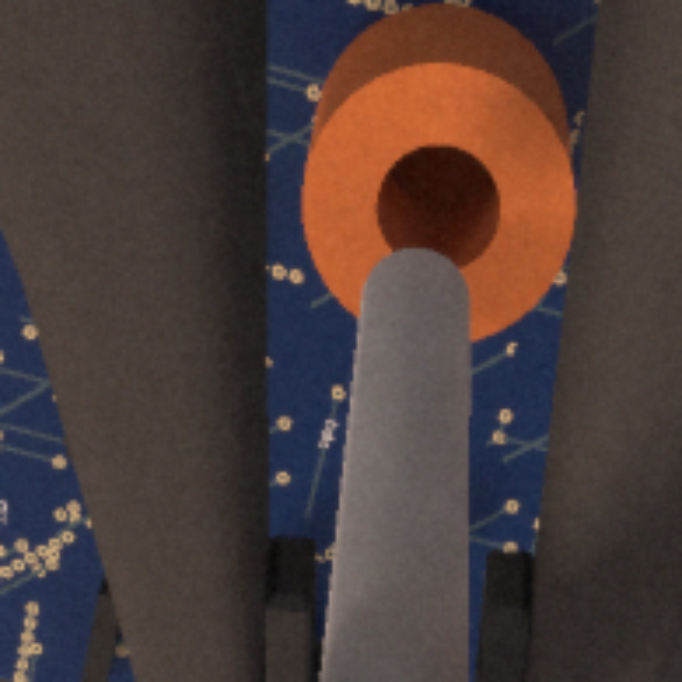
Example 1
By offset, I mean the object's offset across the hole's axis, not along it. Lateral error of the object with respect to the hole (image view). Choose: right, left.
Left
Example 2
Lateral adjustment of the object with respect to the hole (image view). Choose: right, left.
Right
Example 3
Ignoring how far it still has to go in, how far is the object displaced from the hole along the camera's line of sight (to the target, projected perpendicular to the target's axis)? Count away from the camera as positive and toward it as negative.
+4.2 mm
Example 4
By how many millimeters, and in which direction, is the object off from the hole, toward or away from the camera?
4.2 mm away from the camera
